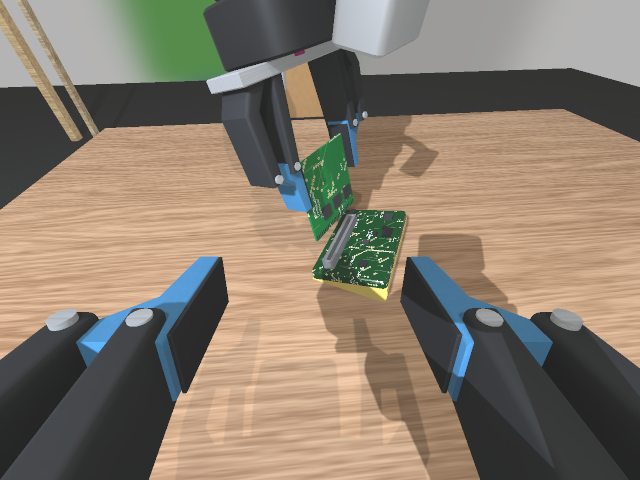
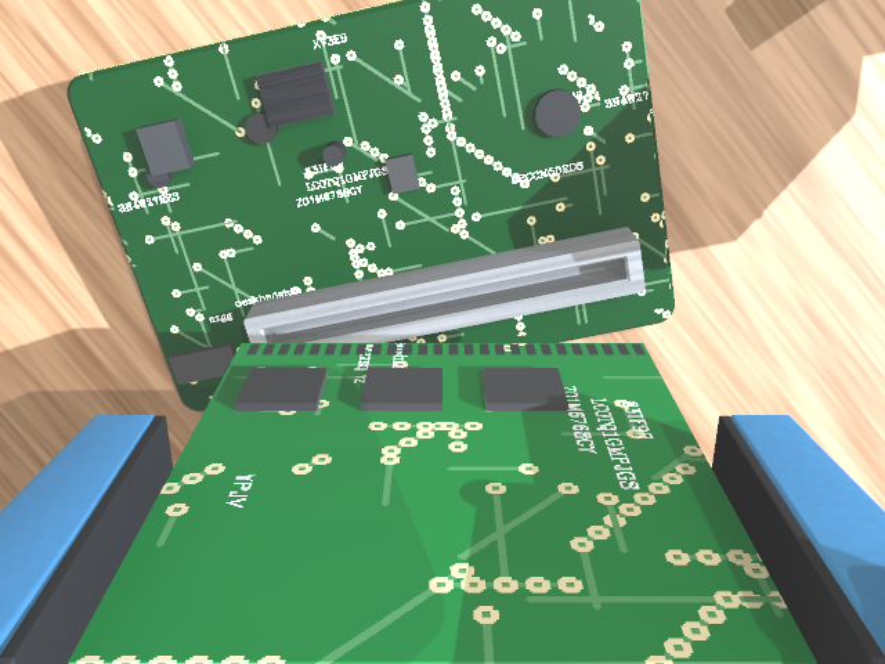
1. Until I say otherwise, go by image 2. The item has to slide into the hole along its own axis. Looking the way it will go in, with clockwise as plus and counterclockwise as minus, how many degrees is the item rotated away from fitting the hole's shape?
+12°
